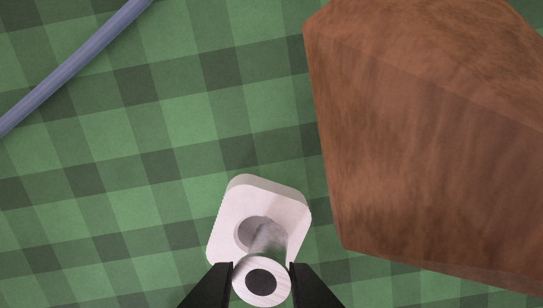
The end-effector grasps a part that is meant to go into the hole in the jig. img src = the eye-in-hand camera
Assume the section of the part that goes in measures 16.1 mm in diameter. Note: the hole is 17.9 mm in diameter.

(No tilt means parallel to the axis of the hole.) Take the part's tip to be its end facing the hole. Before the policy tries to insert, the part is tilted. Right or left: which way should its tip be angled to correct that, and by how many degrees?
Left, 9 degrees
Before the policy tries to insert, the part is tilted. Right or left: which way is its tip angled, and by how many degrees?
Right, 9 degrees
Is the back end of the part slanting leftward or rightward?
It slants leftward.
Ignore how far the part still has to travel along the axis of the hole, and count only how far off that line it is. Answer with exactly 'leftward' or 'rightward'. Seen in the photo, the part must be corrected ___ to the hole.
leftward
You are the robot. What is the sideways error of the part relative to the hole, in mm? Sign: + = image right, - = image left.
+7 mm
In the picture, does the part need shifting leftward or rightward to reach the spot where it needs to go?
It needs shifting leftward.
